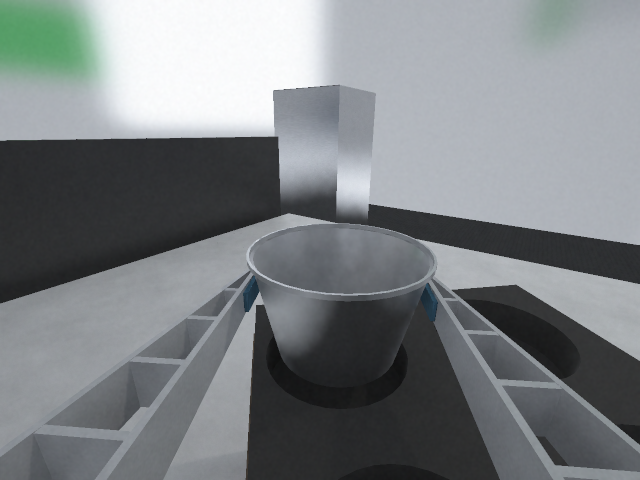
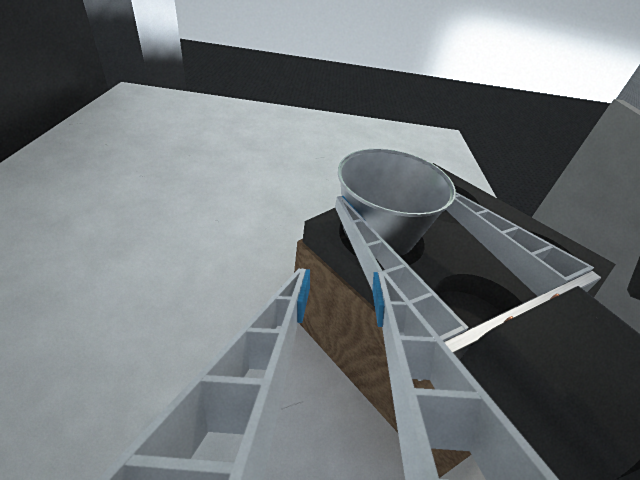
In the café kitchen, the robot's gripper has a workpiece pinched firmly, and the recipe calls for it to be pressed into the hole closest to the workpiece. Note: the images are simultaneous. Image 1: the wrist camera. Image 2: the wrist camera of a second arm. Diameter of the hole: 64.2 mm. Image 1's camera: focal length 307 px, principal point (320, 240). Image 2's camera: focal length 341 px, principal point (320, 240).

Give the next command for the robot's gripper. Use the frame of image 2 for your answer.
It's lined up and straight, so guide it straight in.
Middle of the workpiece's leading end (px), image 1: (336, 342)
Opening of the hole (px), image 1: (336, 349)
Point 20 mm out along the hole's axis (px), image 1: (337, 312)
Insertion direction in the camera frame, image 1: [-0.01, 0.94, 0.34]
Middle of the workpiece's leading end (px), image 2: (379, 231)
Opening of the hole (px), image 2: (381, 235)
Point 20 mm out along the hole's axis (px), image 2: (388, 214)
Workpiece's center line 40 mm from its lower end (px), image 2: (393, 186)
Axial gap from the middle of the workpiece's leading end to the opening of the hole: 1.1 mm
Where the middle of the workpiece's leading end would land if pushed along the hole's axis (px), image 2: (379, 232)
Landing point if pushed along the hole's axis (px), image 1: (336, 344)
